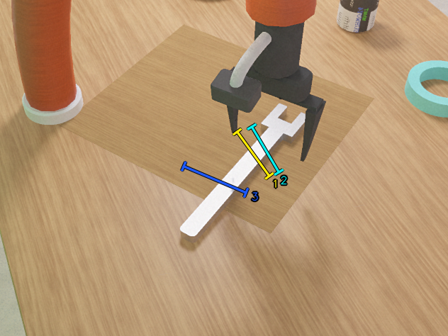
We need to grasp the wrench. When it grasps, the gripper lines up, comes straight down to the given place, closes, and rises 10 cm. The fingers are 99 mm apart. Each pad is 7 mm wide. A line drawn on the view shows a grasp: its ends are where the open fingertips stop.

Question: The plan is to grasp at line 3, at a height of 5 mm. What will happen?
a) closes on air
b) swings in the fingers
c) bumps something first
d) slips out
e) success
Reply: b
